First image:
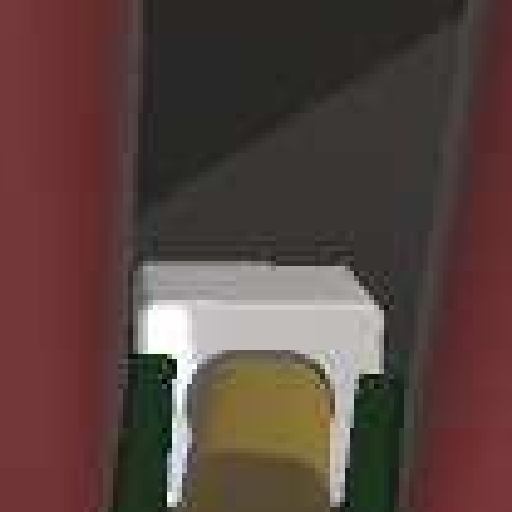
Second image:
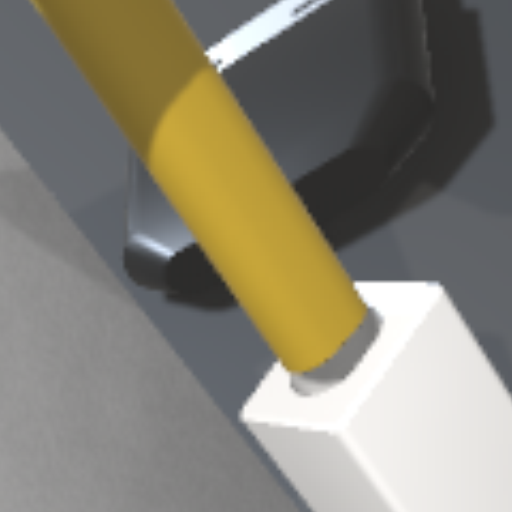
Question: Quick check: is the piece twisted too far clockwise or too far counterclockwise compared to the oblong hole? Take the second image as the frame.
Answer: clockwise

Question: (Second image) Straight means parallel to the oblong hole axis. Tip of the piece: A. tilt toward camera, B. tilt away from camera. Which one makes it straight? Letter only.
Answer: B

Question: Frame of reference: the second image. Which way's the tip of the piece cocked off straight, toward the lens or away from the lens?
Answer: Toward
